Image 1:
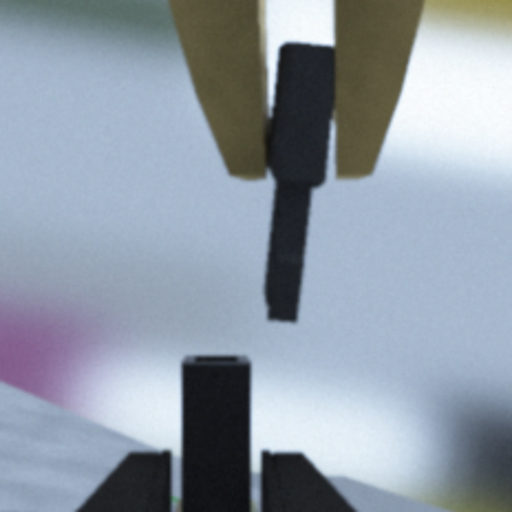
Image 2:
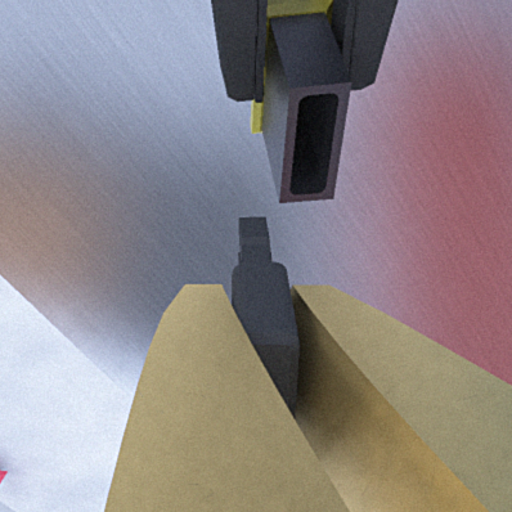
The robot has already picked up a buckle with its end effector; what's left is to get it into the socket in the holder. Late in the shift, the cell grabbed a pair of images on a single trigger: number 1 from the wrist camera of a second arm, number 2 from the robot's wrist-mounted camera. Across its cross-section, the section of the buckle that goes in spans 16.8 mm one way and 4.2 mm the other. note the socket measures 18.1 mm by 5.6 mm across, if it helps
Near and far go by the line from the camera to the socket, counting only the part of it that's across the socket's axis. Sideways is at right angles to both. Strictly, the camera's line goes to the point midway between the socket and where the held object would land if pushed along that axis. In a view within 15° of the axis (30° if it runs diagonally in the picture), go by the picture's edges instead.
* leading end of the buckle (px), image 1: (279, 307)
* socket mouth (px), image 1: (216, 358)
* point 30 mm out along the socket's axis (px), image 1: (216, 126)
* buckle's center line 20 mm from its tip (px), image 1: (294, 170)
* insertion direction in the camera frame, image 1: [0.00, 1.00, 0.02]
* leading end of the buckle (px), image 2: (251, 260)
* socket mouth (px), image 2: (313, 147)
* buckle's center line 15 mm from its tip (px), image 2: (256, 309)
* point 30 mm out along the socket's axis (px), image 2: (356, 291)
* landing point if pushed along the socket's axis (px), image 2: (246, 231)
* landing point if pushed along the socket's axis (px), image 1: (279, 353)
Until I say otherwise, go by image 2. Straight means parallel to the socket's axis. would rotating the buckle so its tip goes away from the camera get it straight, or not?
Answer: no
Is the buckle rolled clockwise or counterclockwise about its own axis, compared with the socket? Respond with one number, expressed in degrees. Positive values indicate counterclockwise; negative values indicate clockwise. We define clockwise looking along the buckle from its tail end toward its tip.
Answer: 0
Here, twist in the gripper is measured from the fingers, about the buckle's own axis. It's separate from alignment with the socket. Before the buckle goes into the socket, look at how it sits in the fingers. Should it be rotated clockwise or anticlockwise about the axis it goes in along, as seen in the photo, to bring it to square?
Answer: It should be rotated clockwise.
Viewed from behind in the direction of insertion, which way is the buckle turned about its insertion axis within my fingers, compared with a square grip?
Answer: Anticlockwise
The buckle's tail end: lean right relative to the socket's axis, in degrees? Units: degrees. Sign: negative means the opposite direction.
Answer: -1
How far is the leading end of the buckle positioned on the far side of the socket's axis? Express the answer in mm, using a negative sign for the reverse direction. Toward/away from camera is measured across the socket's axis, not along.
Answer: +13.4
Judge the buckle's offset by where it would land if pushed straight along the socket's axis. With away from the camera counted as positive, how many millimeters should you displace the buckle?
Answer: -13.4 mm
